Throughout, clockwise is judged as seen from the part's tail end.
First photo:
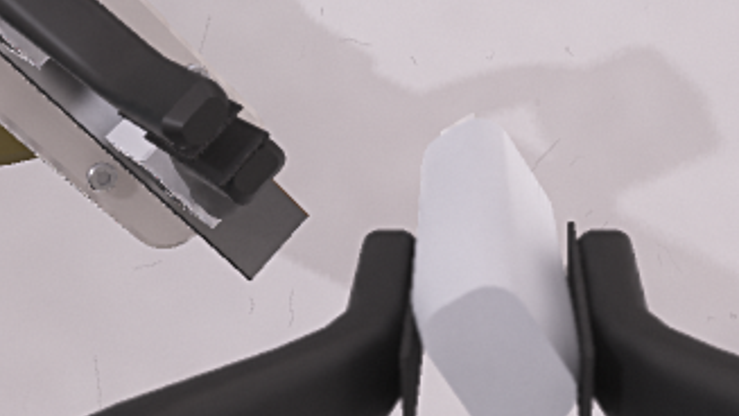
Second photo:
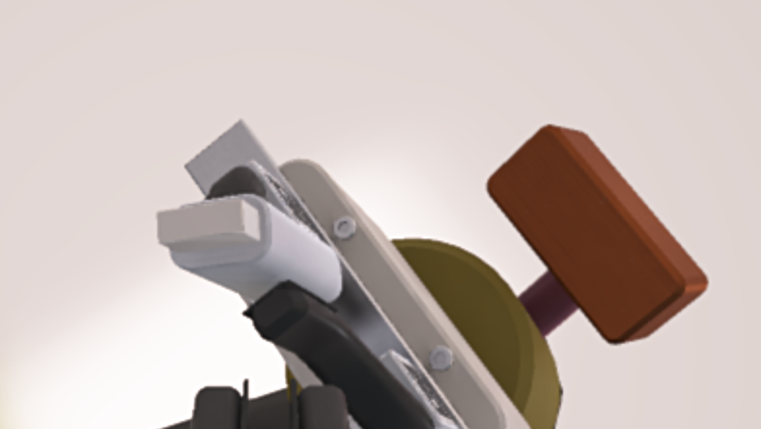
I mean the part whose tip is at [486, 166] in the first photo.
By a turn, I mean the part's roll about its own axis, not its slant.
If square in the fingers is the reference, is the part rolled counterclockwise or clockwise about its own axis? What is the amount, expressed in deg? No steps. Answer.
Counterclockwise, 31.6 degrees
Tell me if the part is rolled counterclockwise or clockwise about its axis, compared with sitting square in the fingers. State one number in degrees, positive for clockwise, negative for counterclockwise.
-31.6
